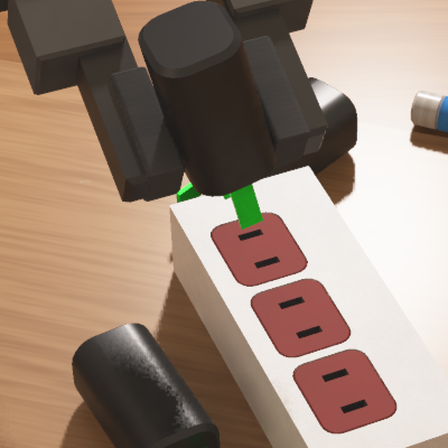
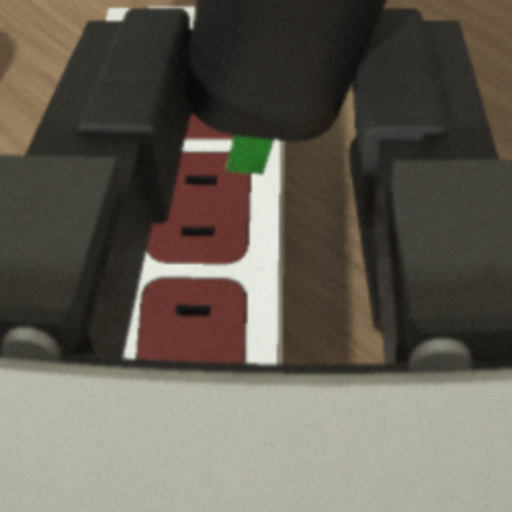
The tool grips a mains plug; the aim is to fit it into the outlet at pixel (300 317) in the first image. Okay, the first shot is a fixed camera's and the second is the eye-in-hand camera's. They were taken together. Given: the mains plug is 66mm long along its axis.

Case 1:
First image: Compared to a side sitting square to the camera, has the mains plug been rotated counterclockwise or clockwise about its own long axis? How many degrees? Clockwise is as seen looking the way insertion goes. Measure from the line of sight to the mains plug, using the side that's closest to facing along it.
counterclockwise, 9°
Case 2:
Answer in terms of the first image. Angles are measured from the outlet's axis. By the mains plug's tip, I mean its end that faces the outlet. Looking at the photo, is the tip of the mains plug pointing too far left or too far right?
It's pointing too far right.
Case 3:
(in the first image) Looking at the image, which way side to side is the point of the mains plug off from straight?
Right
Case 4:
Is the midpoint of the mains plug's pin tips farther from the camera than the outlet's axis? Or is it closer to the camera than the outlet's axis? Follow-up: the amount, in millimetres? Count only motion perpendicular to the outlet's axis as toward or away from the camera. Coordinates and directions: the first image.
farther, 1.5 mm
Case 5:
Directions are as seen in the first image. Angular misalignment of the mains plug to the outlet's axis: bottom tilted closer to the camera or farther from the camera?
farther
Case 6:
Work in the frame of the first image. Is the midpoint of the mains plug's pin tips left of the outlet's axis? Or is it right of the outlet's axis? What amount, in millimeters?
left, 15.4 mm
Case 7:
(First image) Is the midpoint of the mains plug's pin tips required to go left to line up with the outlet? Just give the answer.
no
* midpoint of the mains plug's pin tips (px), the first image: [243, 209]
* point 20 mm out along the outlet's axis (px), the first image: [300, 268]
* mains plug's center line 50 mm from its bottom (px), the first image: [202, 79]
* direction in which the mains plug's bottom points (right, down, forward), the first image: [0.11, 0.62, 0.77]
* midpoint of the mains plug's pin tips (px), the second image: [246, 138]
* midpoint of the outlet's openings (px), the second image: [199, 205]
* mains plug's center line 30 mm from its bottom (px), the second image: [274, 32]
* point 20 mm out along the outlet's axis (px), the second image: [187, 161]
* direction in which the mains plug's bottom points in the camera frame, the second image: [-0.20, 0.59, 0.78]
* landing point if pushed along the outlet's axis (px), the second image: [260, 235]
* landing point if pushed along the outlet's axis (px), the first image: [246, 314]
